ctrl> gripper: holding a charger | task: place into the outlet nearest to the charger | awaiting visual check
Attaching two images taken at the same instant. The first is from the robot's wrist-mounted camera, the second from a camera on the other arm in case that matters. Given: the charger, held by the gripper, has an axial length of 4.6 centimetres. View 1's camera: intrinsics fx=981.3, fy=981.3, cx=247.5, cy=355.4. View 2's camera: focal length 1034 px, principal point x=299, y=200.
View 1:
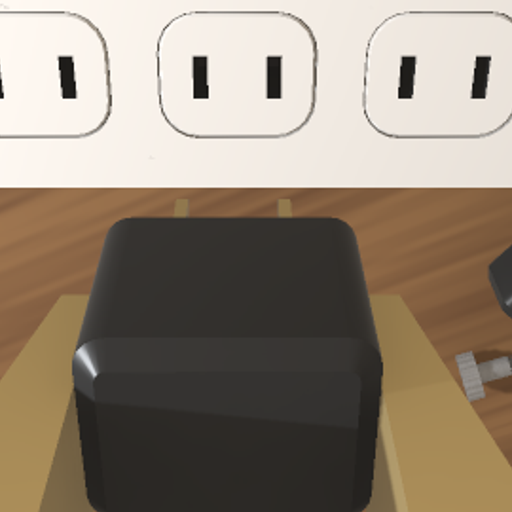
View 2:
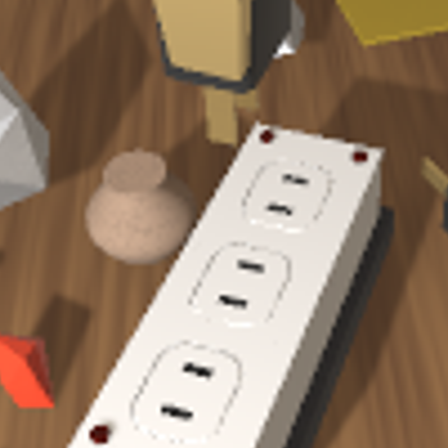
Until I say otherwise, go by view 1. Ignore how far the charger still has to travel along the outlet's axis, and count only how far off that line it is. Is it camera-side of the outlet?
No.
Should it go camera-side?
Yes.
